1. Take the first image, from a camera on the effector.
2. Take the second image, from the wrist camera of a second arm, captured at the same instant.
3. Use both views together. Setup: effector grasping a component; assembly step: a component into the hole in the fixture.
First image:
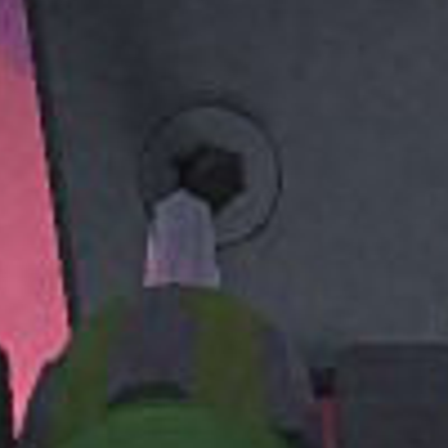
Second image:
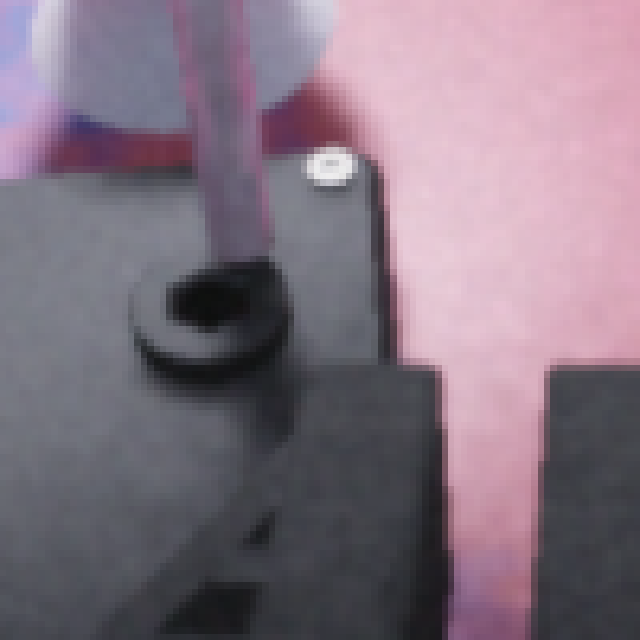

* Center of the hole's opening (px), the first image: (208, 173)
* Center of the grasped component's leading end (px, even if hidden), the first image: (182, 219)
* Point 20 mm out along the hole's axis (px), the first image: (198, 131)
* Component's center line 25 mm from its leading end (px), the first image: (181, 260)
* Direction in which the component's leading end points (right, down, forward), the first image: [-0.05, -0.20, 0.98]
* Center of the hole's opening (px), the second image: (208, 299)
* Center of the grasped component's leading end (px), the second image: (242, 252)
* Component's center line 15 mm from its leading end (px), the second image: (222, 115)
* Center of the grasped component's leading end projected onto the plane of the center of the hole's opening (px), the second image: (244, 260)
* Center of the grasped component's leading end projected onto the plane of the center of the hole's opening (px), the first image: (183, 221)
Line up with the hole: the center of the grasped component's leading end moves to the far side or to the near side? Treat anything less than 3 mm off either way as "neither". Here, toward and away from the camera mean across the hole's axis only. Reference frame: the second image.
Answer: Near side
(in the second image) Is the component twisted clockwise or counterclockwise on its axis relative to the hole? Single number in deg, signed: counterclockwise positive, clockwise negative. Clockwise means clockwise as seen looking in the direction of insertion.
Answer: -9
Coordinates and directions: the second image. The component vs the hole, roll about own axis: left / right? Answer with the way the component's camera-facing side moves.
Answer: Left
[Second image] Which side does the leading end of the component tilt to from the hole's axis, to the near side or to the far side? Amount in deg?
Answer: 21° to the near side
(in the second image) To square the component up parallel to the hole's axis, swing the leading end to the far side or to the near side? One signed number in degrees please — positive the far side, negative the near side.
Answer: 21
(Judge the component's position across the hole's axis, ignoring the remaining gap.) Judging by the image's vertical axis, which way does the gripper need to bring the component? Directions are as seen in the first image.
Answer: Up
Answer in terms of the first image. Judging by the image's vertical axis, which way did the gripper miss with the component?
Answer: Down
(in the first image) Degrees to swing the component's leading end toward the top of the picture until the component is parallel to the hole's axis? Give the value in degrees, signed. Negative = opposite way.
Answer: -20
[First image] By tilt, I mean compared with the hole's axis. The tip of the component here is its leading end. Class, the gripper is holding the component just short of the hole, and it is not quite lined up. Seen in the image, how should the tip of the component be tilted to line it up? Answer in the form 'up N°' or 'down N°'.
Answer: down 20°
